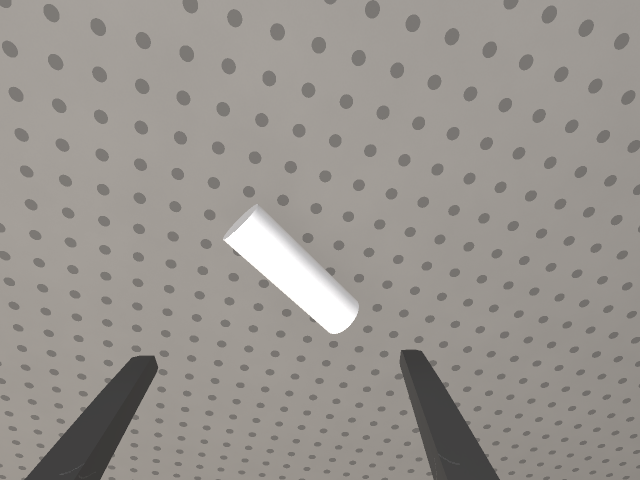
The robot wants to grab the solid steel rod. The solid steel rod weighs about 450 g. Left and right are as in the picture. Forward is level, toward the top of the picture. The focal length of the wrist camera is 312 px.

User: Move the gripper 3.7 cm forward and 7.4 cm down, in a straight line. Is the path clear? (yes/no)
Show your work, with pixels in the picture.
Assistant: Path of the gripper's tip: [278, 358] to [287, 206]
Height above the table: 9.0 cm to 1.6 cm
Nothing is in the way.
Answer: yes

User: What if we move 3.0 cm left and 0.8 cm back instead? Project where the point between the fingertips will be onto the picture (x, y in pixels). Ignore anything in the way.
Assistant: [206, 374]

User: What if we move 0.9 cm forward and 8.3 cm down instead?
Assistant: [291, 243]

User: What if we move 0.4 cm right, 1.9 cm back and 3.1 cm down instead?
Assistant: [294, 337]

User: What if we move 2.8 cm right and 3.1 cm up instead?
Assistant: [360, 436]

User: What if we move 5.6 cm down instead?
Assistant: [288, 280]

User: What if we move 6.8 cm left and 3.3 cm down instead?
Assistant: [144, 307]

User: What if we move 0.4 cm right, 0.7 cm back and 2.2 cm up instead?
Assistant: [285, 423]

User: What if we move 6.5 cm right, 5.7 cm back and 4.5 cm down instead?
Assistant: [398, 368]
